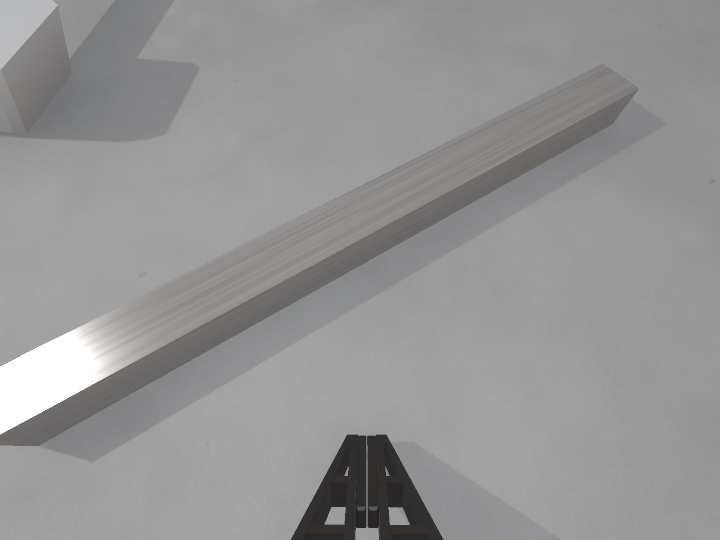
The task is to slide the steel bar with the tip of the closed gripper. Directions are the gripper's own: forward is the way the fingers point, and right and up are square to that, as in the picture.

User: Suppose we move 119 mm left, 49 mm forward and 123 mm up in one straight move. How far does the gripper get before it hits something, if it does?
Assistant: About 46 mm

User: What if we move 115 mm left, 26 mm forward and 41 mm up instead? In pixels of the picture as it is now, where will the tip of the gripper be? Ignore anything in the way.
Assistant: (13, 277)
